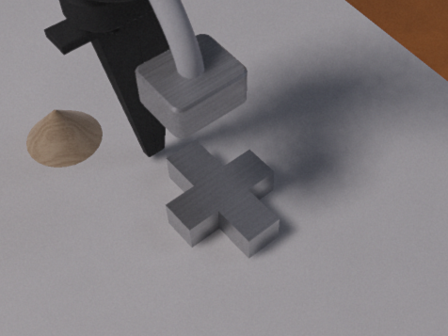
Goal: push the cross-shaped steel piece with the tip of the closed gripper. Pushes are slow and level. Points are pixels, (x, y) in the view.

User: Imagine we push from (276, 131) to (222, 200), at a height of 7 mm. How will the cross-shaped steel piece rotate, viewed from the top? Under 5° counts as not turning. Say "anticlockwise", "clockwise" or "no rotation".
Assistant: no rotation

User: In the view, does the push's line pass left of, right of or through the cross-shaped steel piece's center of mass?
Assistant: Through it

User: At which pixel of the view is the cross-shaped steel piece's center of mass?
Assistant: (221, 197)

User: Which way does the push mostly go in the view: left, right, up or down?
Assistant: down
